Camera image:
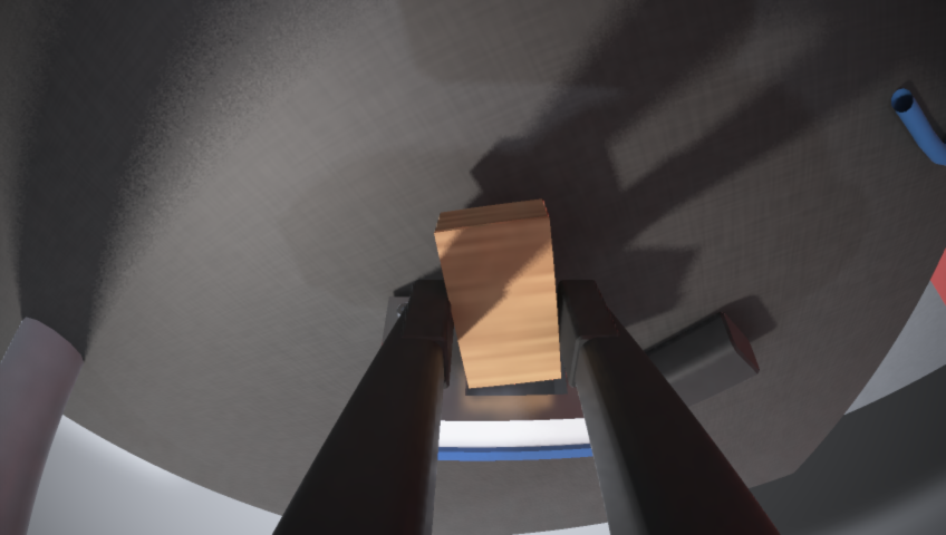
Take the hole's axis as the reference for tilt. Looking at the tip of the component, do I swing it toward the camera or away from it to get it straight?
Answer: Away

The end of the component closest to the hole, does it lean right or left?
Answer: It leans right.

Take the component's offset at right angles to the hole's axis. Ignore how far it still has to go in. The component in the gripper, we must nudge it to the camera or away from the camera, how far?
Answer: Away from the camera, 2 mm.
